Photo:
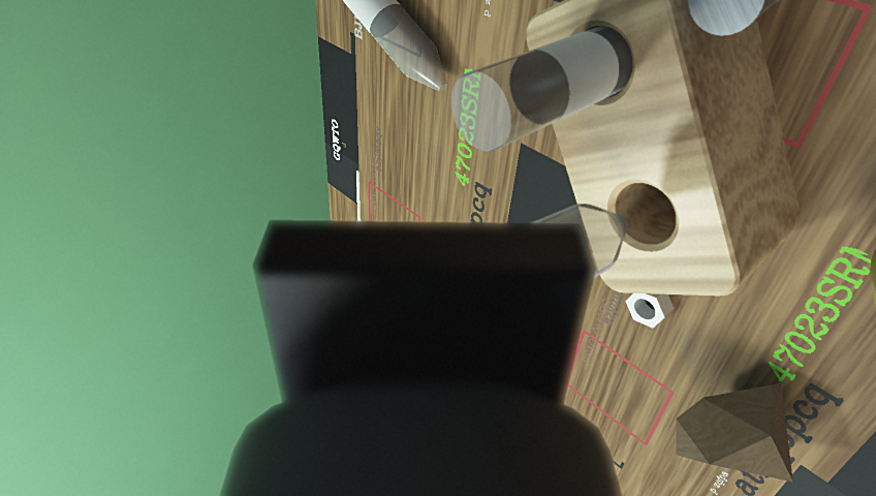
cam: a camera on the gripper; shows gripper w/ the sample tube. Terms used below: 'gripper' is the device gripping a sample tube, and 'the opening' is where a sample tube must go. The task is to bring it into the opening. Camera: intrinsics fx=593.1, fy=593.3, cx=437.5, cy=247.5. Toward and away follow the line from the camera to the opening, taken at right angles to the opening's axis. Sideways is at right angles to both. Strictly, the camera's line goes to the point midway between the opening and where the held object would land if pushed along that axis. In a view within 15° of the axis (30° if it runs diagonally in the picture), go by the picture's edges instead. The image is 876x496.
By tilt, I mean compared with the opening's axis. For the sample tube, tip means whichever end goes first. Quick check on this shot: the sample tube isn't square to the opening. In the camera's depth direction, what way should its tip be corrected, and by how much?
Toward the camera, 8°
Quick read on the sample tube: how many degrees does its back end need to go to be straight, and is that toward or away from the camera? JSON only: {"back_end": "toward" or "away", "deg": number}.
{"back_end": "away", "deg": 8}
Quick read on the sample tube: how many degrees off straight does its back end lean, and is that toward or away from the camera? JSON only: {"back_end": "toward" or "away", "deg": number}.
{"back_end": "toward", "deg": 8}
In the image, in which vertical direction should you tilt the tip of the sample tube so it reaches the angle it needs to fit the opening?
Up
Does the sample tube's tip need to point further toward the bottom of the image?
No
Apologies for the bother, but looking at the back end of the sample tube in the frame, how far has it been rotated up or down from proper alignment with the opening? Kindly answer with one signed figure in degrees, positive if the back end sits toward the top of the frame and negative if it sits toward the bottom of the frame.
+5°
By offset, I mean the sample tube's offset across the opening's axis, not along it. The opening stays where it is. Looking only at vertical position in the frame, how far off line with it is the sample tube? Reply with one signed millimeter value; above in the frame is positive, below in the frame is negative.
+2.1 mm
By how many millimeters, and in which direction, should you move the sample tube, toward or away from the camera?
4.1 mm away from the camera
